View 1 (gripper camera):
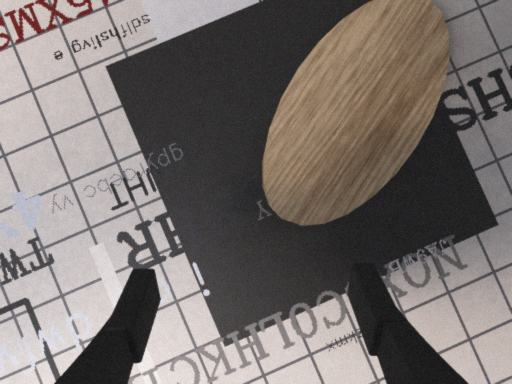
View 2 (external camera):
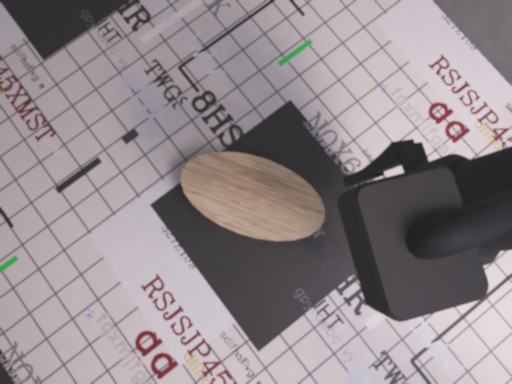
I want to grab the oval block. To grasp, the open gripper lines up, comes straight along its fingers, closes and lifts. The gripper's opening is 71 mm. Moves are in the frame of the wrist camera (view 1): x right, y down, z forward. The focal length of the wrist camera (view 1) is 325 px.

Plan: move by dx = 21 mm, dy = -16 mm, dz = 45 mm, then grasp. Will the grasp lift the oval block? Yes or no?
No

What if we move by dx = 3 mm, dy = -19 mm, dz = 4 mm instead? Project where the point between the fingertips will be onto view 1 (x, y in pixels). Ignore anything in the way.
(262, 228)

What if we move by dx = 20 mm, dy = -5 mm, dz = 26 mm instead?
(299, 255)

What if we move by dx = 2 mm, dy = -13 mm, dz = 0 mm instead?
(258, 248)

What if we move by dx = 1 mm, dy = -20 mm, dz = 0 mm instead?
(255, 228)
